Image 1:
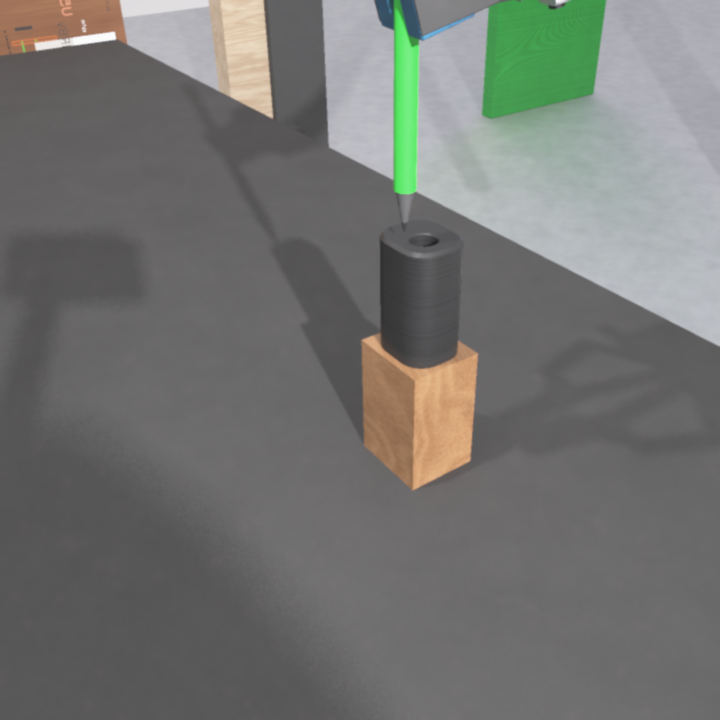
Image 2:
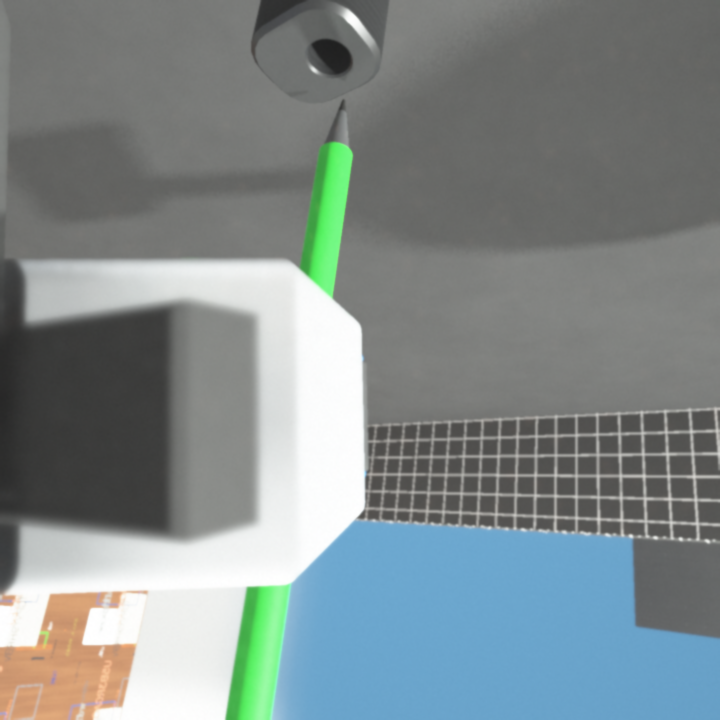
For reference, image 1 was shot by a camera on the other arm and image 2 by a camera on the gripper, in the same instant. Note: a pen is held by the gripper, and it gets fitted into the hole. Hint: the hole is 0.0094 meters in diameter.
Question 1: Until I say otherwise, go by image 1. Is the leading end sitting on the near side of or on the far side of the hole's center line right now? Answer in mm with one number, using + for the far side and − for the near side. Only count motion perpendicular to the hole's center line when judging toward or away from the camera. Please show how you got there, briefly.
Image 1: leading end at (404, 231), hole at (423, 239)
Image 2: leading end at (343, 100), hole at (328, 59)
Let g be the gap along the axis, d the offset away from image 1's camera, and s the offset to the right in image 1
s ≈ -6.3 mm
In image 1 it looks 2.4 mm out along the axis: 0.9 g + 0.43 d + 0.01 s = 2.4
In image 2 it looks 4.7 mm across the axis (right is positive): -0.99 d - 0.15 s = 4.7
Solving: g = 4.5 mm, d = -3.8 mm
Answer: -3.8
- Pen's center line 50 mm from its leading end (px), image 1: (406, 70)
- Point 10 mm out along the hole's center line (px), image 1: (424, 211)
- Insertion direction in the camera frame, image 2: [0.11, -0.94, 0.32]
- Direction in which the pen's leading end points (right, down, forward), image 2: [0.11, -0.94, 0.32]
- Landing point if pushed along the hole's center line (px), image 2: (346, 84)
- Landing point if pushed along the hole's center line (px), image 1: (404, 244)
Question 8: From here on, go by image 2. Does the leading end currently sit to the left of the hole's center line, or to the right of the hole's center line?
Right
